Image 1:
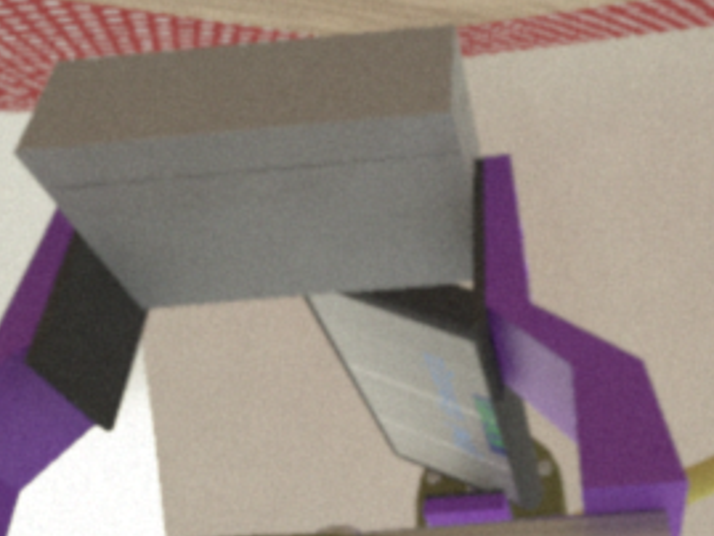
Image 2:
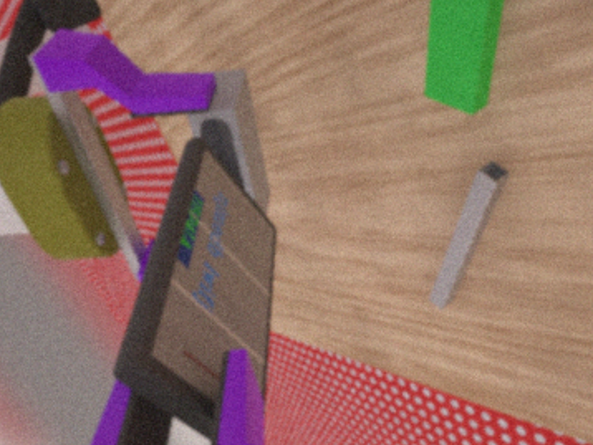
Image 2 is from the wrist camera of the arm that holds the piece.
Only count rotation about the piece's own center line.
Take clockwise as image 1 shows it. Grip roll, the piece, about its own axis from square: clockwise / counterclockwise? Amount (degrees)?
26° clockwise
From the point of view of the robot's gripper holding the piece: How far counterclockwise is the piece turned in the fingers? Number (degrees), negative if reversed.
+26
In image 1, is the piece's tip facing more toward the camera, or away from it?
Toward
